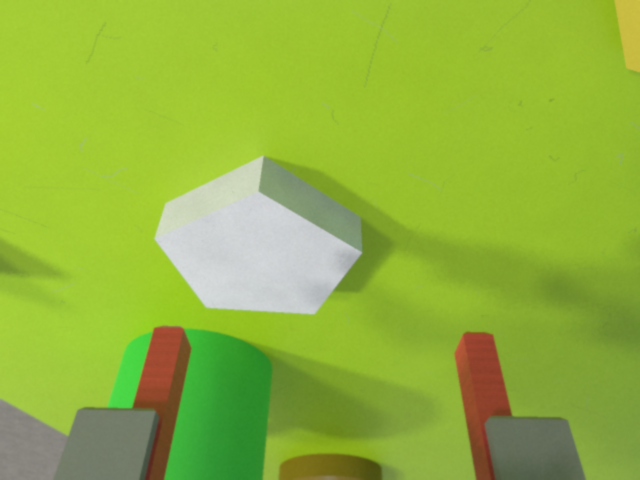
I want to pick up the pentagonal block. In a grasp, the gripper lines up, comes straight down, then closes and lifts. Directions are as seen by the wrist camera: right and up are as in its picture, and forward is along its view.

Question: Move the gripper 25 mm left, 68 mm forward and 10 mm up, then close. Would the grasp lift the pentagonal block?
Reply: Yes.

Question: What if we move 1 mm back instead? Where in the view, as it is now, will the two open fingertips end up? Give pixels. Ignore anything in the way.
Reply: [188, 333] and [458, 339]

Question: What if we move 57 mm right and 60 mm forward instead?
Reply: [372, 304] and [559, 308]
